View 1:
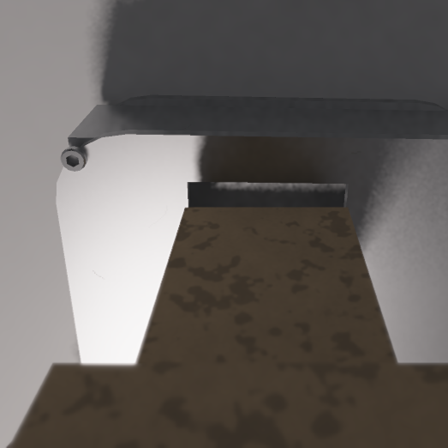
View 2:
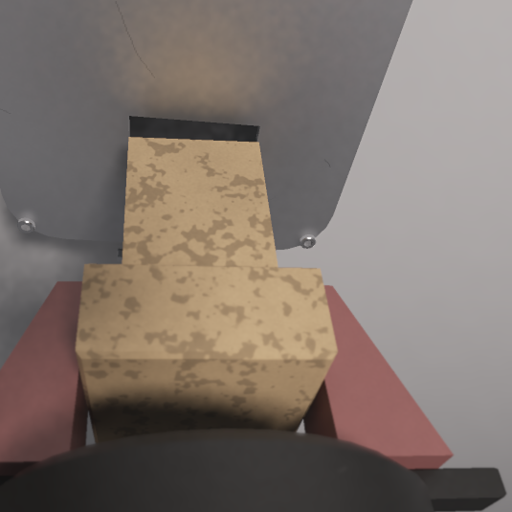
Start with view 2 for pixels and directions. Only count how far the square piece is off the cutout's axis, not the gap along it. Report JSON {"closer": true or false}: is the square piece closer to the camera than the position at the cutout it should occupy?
{"closer": true}
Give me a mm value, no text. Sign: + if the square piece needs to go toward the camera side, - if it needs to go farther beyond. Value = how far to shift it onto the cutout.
-1.1
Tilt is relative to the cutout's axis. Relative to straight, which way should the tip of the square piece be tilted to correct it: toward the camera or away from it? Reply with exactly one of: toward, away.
away
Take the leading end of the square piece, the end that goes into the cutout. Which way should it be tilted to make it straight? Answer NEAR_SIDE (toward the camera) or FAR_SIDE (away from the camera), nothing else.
FAR_SIDE
